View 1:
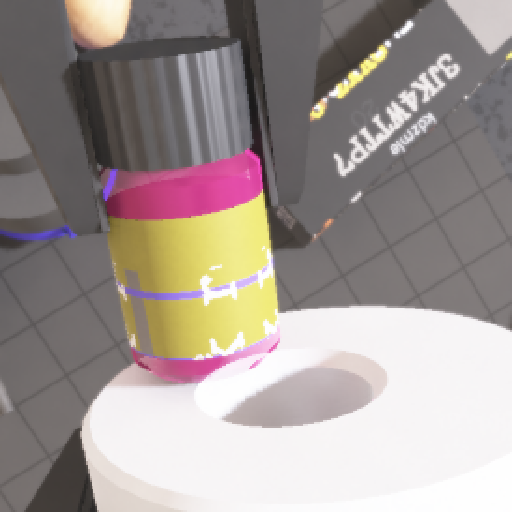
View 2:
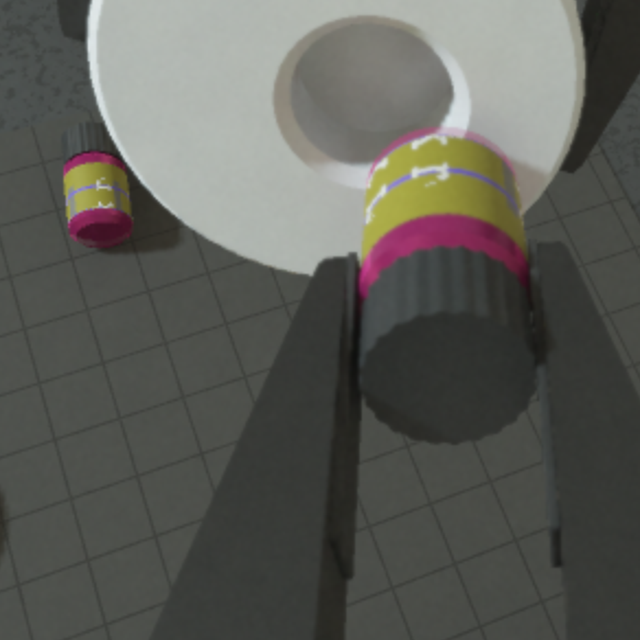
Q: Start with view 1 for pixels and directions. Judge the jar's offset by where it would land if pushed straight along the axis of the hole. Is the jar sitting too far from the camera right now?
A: Yes
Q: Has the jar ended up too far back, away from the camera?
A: Yes
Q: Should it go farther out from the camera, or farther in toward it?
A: Farther in toward the camera, 10.1 mm.
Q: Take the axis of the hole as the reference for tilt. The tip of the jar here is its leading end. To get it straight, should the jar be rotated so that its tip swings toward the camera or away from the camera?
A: Toward the camera
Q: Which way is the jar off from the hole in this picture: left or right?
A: left
